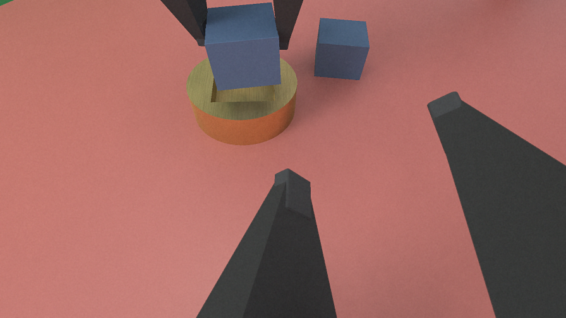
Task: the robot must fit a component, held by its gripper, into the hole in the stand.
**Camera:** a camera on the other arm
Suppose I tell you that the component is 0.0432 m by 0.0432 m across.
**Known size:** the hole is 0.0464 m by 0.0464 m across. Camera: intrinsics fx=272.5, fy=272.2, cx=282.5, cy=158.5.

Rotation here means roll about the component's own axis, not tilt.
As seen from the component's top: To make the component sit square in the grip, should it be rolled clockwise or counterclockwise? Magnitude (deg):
clockwise, 14°
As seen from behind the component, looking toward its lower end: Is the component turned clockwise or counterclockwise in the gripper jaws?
counterclockwise
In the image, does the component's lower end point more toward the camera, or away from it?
away
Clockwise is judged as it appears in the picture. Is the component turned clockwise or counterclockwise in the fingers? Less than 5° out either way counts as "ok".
counterclockwise
